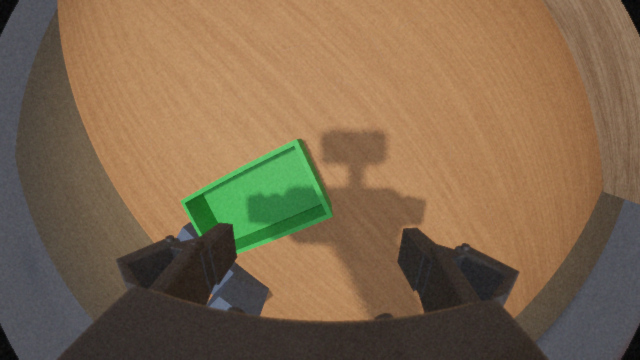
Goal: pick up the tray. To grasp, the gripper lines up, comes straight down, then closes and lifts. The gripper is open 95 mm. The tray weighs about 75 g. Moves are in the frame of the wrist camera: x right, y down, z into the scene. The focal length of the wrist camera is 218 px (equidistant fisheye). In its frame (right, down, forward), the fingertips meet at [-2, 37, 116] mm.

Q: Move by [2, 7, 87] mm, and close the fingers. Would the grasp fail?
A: Yes

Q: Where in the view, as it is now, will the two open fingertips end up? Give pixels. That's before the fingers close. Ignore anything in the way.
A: [270, 224] and [369, 226]

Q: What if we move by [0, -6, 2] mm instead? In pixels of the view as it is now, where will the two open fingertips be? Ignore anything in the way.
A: [235, 230] and [399, 234]

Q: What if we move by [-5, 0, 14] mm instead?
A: [236, 234] and [385, 239]
